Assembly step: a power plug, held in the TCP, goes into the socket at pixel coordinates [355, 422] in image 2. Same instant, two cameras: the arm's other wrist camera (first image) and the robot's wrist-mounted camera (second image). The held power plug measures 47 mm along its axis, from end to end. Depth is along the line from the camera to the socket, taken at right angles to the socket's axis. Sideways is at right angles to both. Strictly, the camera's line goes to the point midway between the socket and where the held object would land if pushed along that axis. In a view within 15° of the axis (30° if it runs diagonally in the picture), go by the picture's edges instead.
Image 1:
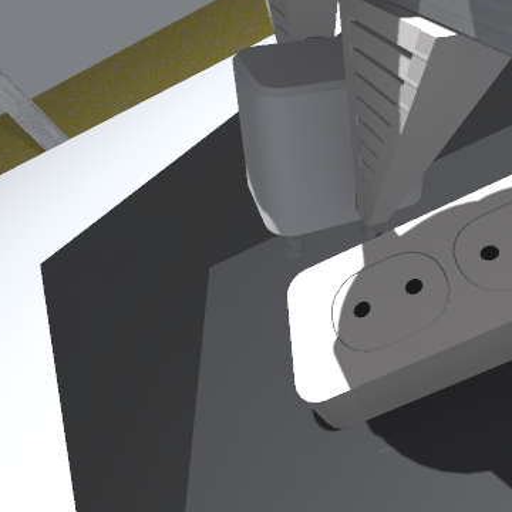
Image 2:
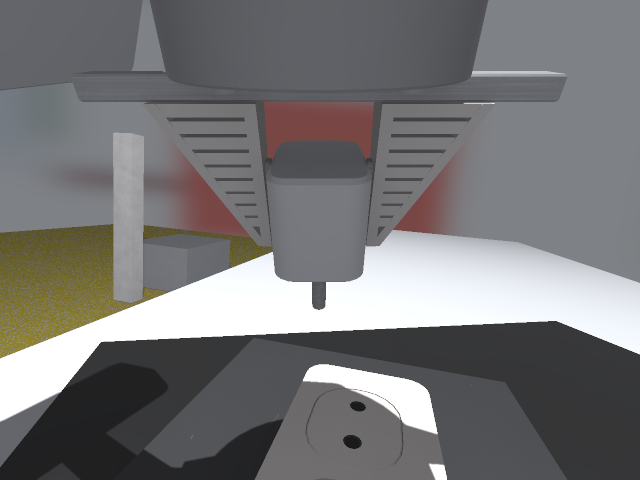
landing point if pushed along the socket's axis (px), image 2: (308,410)
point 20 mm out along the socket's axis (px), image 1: (364,261)
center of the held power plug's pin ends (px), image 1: (333,244)
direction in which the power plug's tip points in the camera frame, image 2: [0.00, 0.85, 0.53]
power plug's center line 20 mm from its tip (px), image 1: (332,175)
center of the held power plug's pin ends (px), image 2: (318,287)
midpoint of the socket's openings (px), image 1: (387,298)
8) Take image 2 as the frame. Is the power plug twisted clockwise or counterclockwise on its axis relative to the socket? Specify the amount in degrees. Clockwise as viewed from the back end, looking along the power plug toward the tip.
13 deg counterclockwise
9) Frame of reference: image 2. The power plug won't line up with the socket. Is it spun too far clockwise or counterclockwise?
It's spun 13° too far counterclockwise.
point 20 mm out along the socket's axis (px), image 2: (360,370)
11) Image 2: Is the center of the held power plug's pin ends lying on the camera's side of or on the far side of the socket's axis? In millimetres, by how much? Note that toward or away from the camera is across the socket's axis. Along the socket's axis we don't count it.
3 mm to the far side
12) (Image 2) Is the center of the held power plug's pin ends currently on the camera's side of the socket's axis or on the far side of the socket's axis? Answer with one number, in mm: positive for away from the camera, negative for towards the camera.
3
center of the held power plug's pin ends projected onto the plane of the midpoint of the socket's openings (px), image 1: (399,343)
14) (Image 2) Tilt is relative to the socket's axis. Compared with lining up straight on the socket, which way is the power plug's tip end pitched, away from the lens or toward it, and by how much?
Away from the lens, 25°
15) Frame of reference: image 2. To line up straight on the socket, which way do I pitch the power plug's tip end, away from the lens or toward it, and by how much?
Toward the lens, 25°
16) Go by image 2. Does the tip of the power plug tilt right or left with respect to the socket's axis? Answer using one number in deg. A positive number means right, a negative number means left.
2
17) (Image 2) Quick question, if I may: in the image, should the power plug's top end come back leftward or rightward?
It should come back 2° rightward.
